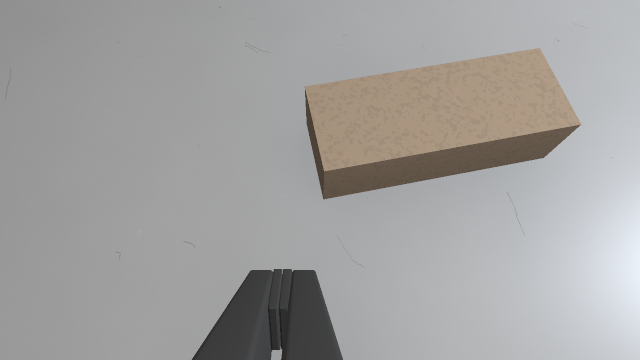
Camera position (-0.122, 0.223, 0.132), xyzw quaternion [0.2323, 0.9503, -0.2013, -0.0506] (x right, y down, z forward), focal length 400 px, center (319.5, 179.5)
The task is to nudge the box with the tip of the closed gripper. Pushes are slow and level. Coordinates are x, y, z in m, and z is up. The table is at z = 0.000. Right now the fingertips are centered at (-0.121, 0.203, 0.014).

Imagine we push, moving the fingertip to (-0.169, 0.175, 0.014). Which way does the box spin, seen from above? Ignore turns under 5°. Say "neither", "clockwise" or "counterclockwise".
clockwise

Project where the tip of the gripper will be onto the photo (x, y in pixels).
(376, 147)

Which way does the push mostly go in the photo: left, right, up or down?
up

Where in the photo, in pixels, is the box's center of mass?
(430, 124)
